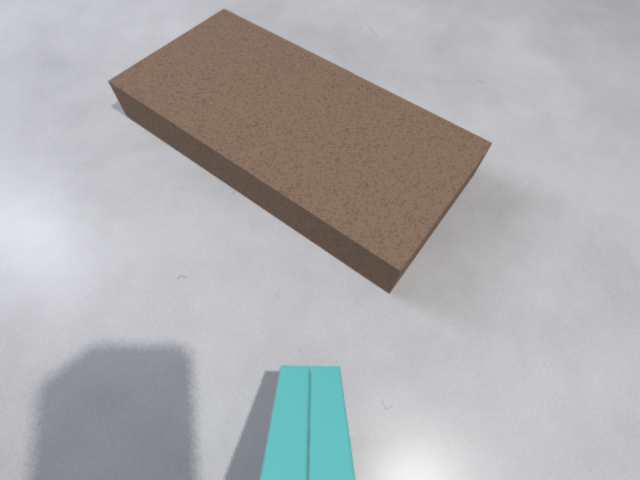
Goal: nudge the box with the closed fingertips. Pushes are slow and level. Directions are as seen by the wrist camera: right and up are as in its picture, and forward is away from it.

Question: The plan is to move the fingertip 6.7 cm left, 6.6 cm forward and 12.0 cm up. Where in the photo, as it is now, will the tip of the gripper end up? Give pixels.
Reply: (172, 81)

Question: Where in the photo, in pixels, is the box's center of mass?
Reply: (293, 128)

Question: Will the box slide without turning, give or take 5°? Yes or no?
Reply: No

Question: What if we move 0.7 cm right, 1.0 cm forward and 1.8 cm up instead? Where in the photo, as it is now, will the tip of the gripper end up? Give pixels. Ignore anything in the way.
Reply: (330, 321)

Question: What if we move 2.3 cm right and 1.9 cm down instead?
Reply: (384, 450)
